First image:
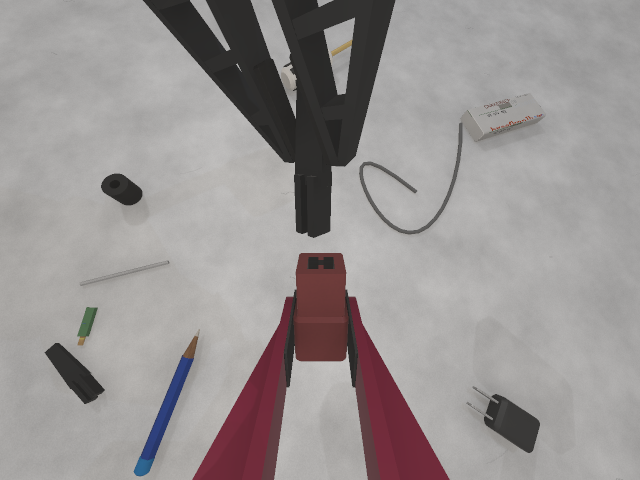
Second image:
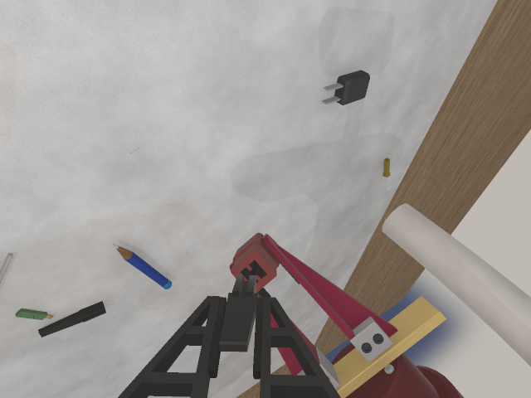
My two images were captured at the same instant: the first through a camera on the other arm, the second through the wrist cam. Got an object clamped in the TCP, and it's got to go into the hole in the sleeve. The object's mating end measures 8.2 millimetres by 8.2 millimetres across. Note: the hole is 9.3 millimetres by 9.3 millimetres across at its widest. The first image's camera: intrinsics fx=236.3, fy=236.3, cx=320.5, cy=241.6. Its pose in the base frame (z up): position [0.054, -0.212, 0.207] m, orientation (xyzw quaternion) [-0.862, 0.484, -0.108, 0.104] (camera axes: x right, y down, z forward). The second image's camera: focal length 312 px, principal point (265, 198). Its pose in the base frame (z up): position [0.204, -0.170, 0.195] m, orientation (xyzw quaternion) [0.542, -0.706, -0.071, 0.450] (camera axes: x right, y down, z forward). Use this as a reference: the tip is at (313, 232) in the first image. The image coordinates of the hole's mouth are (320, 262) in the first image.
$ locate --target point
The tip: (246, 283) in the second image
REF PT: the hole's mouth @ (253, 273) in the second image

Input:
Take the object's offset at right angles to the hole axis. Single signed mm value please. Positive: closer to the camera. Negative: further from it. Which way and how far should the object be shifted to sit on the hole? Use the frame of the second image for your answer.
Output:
1.7

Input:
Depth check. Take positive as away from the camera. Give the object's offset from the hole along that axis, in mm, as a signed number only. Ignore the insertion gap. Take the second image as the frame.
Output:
+1.7

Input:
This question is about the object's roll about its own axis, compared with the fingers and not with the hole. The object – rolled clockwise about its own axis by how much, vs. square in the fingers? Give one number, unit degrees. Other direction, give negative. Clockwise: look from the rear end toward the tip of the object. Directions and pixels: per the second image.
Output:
0

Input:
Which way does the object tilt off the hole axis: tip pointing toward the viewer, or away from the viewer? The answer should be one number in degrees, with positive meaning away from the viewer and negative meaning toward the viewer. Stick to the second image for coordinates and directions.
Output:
0

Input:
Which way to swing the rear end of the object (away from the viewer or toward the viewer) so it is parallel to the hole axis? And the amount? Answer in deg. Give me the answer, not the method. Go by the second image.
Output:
0°

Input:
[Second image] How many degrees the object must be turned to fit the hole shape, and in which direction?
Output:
42° counterclockwise
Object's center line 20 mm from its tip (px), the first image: (312, 170)
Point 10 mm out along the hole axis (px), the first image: (320, 236)
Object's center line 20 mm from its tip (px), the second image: (242, 302)
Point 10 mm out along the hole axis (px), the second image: (252, 280)
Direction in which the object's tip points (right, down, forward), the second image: [0.02, -0.09, 1.00]
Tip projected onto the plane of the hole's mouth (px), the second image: (248, 275)
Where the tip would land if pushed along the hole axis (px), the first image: (313, 261)
